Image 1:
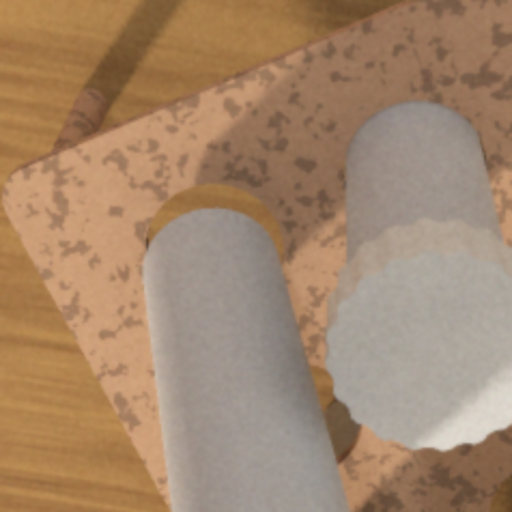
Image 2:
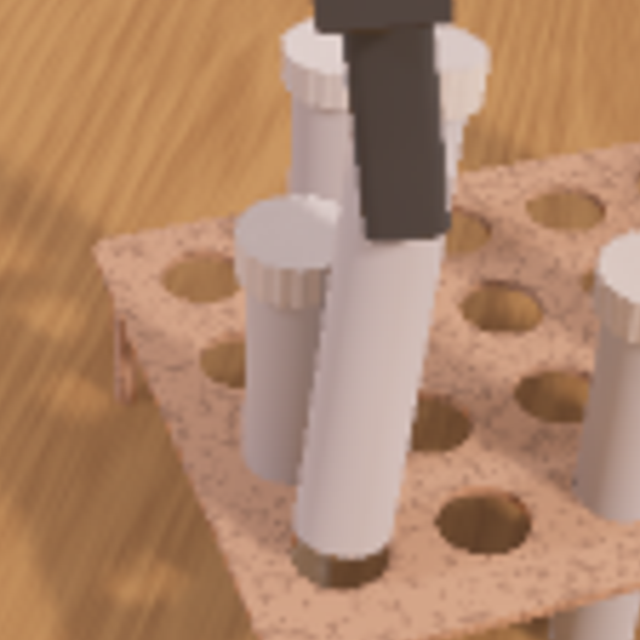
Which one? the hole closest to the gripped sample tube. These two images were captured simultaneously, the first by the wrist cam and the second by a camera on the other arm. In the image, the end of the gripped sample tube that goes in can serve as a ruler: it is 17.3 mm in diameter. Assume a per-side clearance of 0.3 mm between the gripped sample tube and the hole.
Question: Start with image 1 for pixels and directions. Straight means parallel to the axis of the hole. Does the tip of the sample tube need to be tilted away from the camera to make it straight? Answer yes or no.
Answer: yes
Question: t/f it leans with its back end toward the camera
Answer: false
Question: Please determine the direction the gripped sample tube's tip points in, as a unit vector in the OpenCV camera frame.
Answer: [-0.12, -0.58, 0.80]
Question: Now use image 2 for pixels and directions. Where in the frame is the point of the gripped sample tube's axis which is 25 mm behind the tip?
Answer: (361, 410)
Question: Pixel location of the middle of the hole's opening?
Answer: (340, 553)
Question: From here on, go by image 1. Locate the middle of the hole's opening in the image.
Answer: (214, 249)
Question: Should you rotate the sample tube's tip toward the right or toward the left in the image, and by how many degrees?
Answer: Toward the right, 10.1°
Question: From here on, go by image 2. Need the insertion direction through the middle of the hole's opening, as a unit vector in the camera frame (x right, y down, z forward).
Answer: [0.03, 0.76, 0.65]
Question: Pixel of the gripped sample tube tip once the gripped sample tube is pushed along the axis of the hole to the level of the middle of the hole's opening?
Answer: (340, 553)
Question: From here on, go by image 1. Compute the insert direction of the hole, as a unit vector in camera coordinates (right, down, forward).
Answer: [0.05, -0.52, 0.85]
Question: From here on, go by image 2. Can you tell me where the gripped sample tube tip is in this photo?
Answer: (341, 531)
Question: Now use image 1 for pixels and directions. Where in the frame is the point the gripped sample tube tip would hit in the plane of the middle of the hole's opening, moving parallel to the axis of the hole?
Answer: (213, 249)
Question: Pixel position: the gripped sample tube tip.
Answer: (210, 267)
